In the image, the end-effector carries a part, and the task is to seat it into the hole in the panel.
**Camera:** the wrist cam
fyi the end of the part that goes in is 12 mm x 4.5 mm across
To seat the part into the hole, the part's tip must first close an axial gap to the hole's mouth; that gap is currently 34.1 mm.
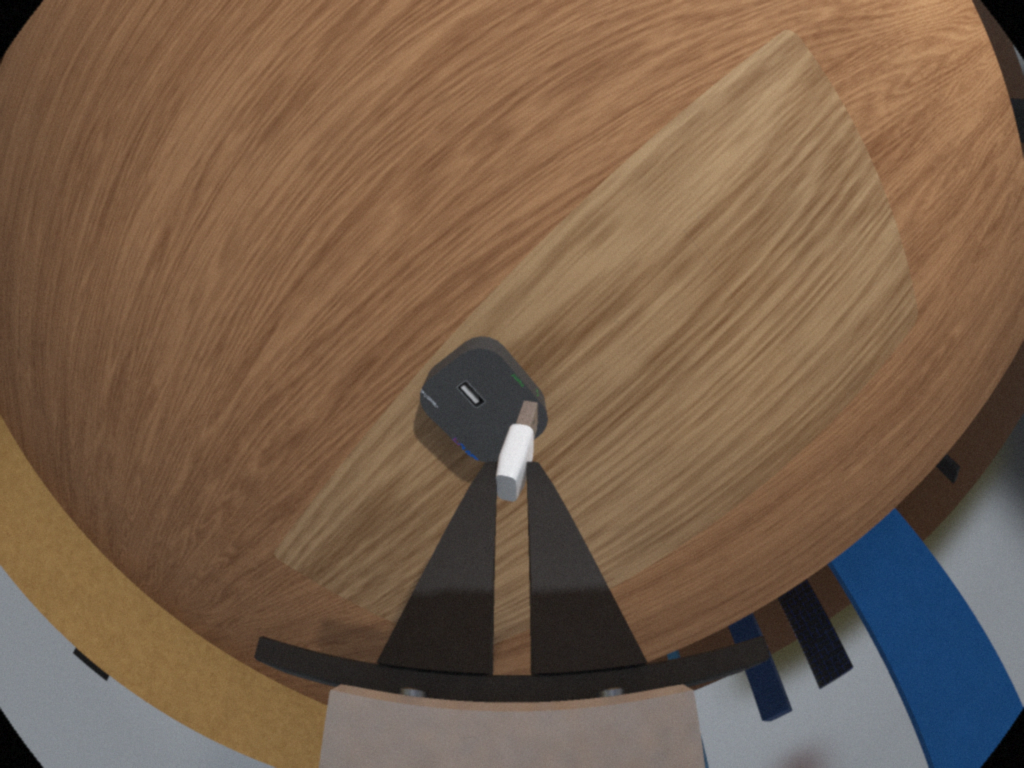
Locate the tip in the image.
[530, 414]

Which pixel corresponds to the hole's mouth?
[471, 394]

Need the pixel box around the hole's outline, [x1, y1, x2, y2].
[456, 380, 485, 408]

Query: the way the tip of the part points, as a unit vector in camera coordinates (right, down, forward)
[0.25, -0.61, 0.75]

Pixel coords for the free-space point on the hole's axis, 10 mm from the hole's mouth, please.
[468, 406]

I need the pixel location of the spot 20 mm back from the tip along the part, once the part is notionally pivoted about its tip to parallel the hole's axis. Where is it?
[534, 451]

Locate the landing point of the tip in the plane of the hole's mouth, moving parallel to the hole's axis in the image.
[526, 371]

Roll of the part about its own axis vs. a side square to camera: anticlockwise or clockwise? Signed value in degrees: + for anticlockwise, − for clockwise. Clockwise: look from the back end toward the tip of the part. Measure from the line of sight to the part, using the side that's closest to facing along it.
13

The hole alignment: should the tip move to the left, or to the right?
left

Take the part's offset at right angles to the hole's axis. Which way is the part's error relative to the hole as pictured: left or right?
Right

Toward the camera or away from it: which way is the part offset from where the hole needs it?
Toward

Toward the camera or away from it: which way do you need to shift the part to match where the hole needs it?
Away

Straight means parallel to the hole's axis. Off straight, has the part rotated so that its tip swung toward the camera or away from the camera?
Toward the camera

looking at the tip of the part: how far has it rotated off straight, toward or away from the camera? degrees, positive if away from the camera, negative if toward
-14°

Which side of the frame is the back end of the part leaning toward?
Left

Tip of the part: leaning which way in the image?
Right

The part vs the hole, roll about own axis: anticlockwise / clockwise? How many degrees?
clockwise, 38°

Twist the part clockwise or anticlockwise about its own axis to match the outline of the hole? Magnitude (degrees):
anticlockwise, 38°

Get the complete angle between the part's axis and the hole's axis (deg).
20°
